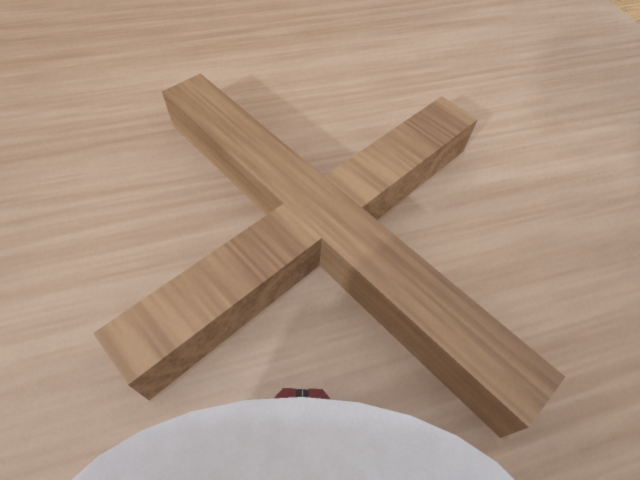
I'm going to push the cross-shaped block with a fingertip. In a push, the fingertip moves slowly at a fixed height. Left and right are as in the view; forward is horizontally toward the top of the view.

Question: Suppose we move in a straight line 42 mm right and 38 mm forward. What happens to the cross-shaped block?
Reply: It slides, and turns counterclockwise by about 20° (seen from above).
